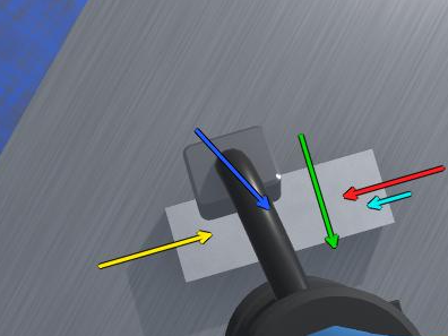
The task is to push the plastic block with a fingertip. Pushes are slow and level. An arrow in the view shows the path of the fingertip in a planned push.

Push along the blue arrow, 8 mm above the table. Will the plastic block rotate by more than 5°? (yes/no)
no
